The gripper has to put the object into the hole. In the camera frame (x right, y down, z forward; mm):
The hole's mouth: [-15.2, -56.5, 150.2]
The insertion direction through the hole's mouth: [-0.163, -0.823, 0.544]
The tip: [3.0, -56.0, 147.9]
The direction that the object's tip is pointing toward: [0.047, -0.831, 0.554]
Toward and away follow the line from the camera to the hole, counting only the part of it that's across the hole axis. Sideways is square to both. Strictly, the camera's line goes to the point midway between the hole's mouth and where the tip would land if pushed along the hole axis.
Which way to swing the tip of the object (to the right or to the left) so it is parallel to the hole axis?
left

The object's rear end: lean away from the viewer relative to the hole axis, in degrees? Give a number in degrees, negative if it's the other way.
-2

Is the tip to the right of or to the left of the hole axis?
right
